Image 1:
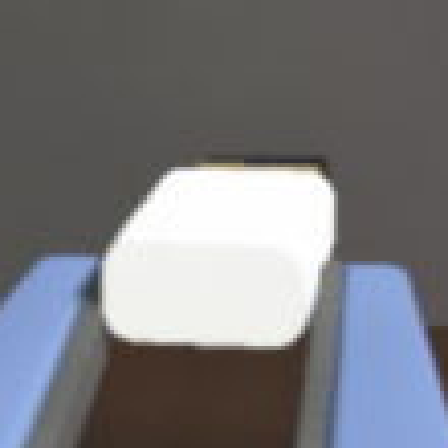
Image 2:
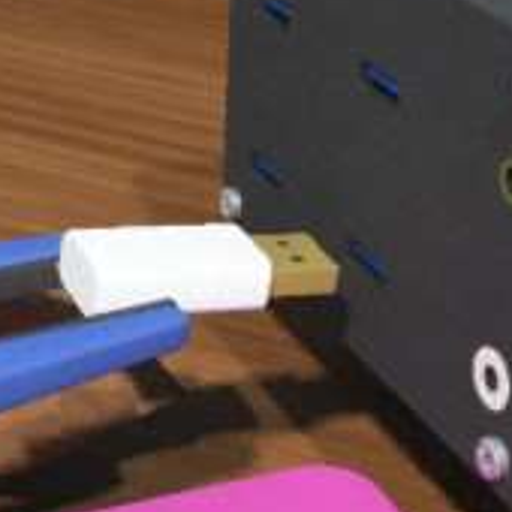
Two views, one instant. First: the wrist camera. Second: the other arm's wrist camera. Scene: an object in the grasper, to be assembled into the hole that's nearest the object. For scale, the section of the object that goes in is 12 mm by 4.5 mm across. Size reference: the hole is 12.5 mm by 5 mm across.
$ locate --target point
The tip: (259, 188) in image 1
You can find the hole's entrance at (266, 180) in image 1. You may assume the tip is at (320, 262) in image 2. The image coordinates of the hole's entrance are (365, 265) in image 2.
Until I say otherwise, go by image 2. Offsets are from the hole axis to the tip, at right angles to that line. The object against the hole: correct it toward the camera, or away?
away
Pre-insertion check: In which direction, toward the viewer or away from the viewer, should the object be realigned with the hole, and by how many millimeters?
Away from the viewer, 1.0 mm
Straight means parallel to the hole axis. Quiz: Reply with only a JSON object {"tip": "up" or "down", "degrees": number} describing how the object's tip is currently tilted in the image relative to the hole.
{"tip": "down", "degrees": 6.2}
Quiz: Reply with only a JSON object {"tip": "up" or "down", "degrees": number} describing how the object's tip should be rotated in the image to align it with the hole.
{"tip": "up", "degrees": 6.2}
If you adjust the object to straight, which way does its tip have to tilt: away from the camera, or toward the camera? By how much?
Toward the camera, 2.5 degrees
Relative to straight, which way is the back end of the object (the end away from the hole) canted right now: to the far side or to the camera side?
Camera side
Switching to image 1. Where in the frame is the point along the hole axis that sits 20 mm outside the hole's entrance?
(246, 249)
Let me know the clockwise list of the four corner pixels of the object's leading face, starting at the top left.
(198, 164), (320, 167), (320, 212), (198, 208)
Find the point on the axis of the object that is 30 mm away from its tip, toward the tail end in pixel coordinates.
(218, 265)
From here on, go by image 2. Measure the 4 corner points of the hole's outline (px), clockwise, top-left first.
(347, 234), (385, 267), (383, 297), (345, 262)
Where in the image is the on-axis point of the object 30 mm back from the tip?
(135, 271)
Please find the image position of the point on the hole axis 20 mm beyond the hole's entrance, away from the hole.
(247, 285)
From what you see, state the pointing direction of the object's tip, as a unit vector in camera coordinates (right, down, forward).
[0.87, -0.02, 0.50]
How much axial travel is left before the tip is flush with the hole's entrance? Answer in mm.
7.9 mm
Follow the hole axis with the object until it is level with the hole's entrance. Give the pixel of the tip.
(366, 255)
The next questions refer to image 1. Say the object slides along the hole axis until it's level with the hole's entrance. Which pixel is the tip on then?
(266, 163)
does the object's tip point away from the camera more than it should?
yes
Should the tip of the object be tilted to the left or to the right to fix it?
The tip should be tilted to the left.
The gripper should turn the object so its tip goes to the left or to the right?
So the tip goes to the left.
